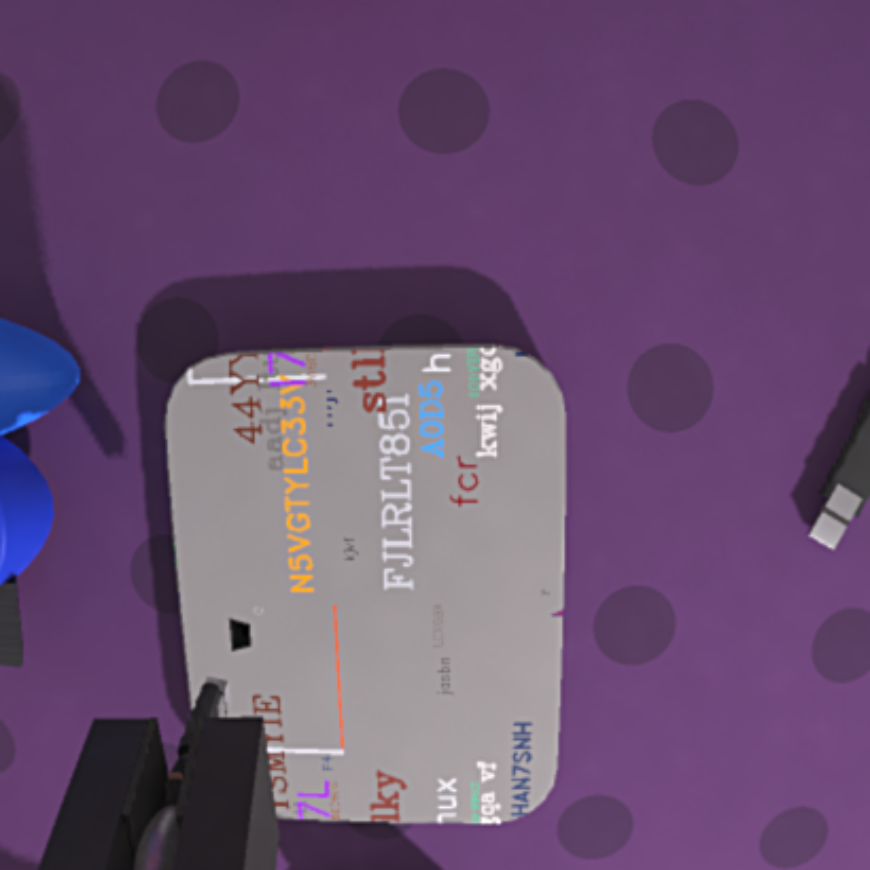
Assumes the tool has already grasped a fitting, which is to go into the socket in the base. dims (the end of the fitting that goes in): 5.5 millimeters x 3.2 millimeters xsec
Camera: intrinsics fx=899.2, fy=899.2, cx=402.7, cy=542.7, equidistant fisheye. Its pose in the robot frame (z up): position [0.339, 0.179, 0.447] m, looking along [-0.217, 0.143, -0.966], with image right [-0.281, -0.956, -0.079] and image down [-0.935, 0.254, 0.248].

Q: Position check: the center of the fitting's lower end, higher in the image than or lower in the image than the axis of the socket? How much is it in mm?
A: lower, 3.5 mm
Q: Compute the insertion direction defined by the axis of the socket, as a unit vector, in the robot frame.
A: [0.00, 0.00, -1.00]
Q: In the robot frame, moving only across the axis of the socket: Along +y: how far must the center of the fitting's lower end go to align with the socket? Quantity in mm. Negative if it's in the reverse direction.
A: -0.5
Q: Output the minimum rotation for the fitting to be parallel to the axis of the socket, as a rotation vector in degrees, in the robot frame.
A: [-7, 2, 0]
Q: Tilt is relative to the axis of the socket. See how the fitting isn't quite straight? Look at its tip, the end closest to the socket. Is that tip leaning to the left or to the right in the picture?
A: Left
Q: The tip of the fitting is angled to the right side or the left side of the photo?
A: It is angled to the left side.
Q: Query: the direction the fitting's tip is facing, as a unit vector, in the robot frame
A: [0.03, 0.12, -0.99]
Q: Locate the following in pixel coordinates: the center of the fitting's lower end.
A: (219, 691)
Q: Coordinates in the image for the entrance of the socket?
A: (240, 634)
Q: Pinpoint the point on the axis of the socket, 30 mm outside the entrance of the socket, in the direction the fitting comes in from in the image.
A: (187, 709)
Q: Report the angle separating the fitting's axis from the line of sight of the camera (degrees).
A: 25°
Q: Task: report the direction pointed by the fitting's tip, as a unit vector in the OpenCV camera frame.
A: [-0.05, -0.25, 0.97]
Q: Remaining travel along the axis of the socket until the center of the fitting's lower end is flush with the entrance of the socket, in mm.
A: 15.8 mm
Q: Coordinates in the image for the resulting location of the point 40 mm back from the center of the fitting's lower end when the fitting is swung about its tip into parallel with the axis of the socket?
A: (129, 829)
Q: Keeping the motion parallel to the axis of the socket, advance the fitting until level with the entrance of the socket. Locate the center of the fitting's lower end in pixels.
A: (244, 654)
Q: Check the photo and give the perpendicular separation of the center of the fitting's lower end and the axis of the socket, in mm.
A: 3.5 mm
